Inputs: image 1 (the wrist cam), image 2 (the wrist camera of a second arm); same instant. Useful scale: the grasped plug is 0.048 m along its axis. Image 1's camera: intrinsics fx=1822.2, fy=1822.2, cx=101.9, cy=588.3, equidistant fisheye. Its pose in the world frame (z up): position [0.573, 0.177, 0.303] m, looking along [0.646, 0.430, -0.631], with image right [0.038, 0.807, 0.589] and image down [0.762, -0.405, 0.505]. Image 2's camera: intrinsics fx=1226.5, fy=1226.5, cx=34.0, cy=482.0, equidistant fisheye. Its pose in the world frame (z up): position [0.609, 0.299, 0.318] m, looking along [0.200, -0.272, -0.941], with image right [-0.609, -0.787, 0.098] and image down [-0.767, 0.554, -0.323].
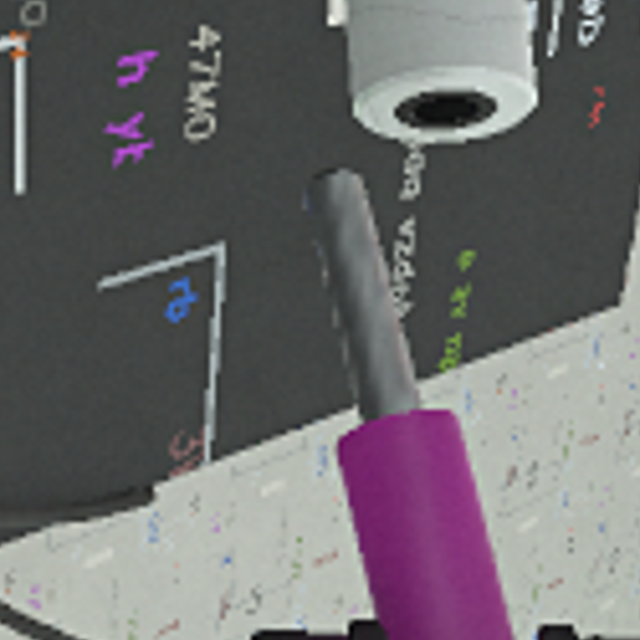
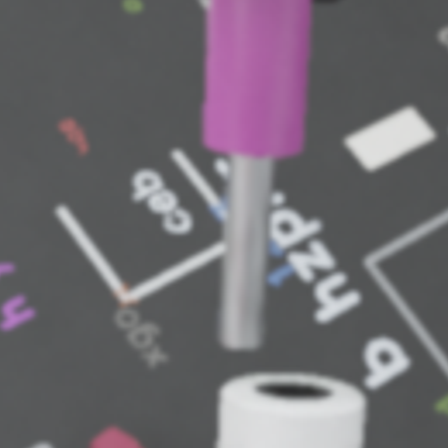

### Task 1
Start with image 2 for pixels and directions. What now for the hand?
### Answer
Swing the grasped plug's tail end 11 degrees farther from the camera, pivoting on its leading end. Move the grasped plug 4.6 mm right and 9.3 mm closer to the camera. Then guide it straight in.
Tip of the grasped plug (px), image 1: (330, 179)
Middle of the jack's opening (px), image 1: (445, 110)
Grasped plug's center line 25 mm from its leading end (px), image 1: (423, 540)
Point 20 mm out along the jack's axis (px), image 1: (472, 423)
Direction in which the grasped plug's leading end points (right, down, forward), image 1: [-0.19, -0.95, 0.25]
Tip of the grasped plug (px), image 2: (240, 345)
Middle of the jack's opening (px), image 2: (293, 391)
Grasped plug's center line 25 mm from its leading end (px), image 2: (257, 60)
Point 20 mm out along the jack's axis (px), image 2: (304, 138)
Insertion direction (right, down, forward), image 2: [0.00, 0.95, 0.32]
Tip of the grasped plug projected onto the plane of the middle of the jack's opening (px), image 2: (239, 362)
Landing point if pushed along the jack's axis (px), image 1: (328, 159)
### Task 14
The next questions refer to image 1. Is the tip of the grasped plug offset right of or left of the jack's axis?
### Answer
Left
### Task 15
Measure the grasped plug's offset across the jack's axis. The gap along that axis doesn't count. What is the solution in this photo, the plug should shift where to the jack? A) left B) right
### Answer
B
